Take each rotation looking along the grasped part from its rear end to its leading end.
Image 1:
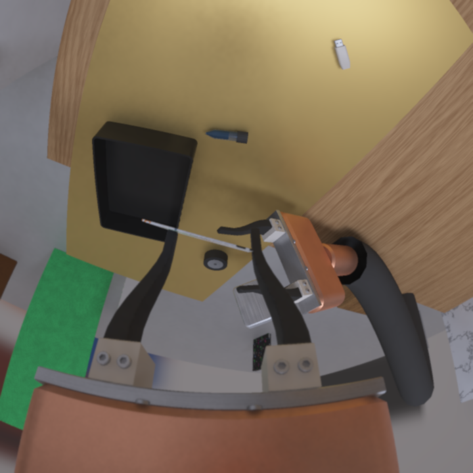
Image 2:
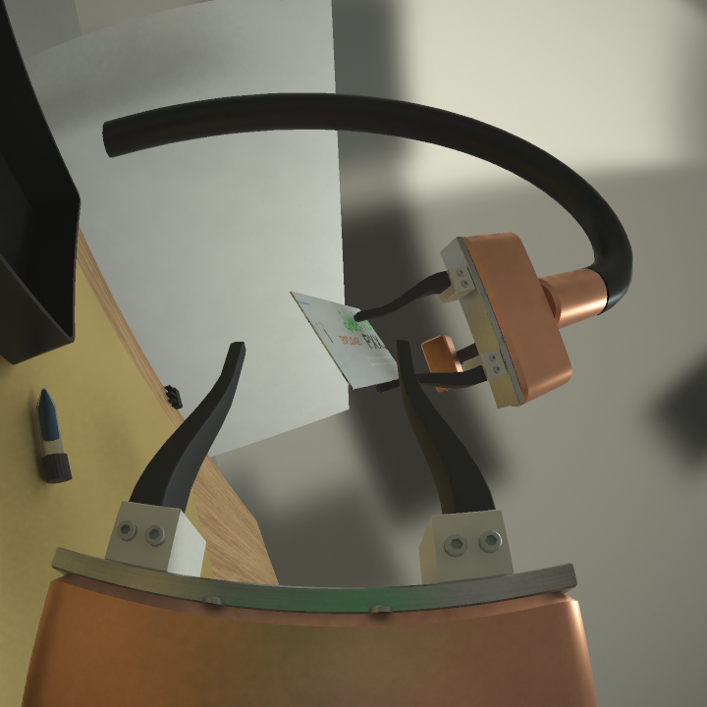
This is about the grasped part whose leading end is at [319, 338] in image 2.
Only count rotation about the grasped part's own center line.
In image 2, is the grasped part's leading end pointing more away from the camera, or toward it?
toward

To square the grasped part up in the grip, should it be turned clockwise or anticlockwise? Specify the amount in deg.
anticlockwise, 16°
